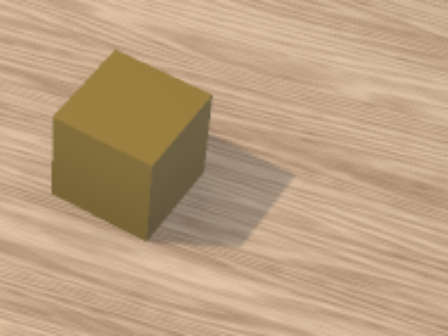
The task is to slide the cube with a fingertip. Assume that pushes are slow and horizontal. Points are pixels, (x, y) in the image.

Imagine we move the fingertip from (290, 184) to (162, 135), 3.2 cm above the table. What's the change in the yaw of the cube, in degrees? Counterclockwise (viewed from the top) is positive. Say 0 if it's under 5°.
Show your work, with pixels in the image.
In the image, it goes mostly left.
The center of mass is at (130, 145). Projected to the push's height, it's at (132, 125).
The push's line passes through the center of mass.
Pushing left, through the center of mass, slides it with almost no turn.
Answer: 0
